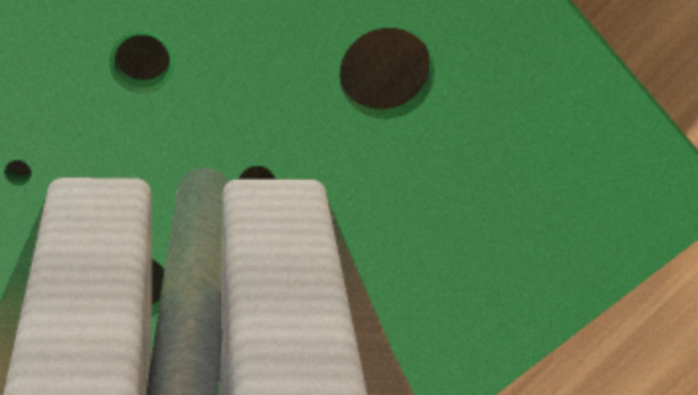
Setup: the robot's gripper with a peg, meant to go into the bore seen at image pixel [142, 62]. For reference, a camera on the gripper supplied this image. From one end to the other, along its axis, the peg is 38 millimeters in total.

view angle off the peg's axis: 25 deg

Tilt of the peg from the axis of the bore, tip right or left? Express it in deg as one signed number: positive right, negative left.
3

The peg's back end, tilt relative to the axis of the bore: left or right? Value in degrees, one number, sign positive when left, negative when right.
3
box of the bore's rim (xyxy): [114, 35, 169, 89]

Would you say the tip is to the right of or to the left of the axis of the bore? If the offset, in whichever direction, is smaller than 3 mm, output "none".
right

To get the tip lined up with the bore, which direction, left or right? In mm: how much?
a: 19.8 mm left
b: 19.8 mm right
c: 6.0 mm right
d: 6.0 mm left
d
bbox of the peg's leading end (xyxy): [177, 167, 232, 218]
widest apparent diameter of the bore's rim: 56 px
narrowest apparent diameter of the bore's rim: 54 px
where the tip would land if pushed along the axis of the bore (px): (203, 129)
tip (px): (204, 193)

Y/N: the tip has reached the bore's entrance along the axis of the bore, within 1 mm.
no
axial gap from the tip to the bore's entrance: 17.8 mm
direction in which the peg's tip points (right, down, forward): [0.06, -0.39, 0.92]

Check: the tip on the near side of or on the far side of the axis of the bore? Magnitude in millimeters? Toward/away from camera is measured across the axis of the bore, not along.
far side, 6.3 mm

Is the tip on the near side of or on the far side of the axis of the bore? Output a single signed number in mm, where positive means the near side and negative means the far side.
-6.3

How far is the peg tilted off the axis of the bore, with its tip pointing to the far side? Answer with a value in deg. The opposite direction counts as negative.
-5
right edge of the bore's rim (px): (170, 63)
